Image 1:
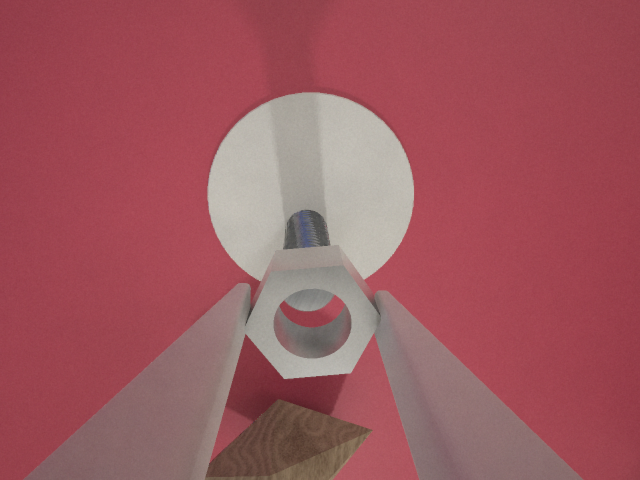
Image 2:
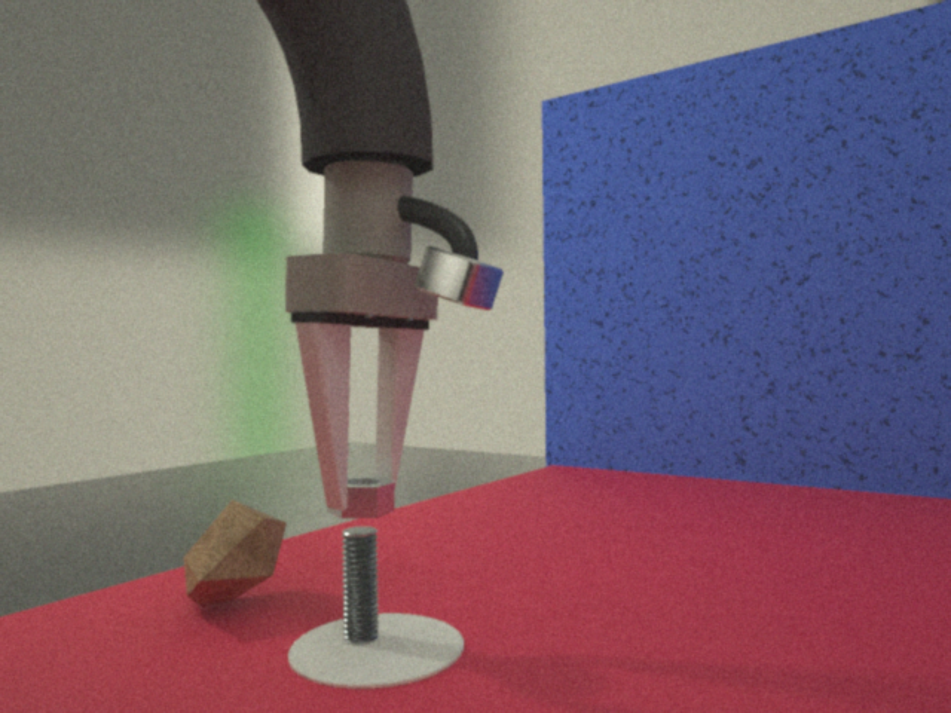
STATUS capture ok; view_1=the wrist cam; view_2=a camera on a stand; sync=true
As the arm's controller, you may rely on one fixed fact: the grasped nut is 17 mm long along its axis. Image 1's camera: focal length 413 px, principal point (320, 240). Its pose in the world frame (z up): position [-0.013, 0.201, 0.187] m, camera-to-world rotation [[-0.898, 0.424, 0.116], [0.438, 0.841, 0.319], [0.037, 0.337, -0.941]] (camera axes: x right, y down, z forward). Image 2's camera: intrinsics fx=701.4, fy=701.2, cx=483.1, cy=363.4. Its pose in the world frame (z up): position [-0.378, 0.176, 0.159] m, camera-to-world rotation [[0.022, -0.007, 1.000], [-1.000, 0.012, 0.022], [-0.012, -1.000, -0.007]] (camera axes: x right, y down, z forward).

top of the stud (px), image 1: (307, 286)
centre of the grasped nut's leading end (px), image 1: (311, 297)
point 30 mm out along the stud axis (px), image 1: (308, 337)
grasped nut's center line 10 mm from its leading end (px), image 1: (312, 312)
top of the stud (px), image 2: (359, 530)
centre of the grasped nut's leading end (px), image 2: (360, 511)
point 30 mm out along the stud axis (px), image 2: (359, 476)
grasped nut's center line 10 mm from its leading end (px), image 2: (361, 494)
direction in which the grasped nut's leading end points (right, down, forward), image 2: [-0.03, 1.00, 0.02]
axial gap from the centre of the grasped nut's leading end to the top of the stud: 10.7 mm
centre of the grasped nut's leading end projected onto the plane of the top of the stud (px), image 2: (361, 531)
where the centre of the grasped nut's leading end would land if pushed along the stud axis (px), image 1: (311, 281)
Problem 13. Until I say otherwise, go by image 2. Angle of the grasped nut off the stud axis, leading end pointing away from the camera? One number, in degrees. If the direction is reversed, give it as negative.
1
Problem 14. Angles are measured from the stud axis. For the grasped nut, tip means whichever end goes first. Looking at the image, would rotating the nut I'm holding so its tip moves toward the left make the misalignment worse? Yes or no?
Yes
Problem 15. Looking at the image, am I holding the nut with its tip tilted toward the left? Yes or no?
Yes
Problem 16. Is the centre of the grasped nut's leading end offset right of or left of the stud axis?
right
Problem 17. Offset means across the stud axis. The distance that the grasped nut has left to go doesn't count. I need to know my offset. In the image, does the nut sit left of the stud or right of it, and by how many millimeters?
Right of it, 0.7 mm
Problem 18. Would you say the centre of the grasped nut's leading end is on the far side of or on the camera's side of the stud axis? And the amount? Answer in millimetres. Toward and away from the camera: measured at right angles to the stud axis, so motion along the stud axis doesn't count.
2.0 mm to the camera's side
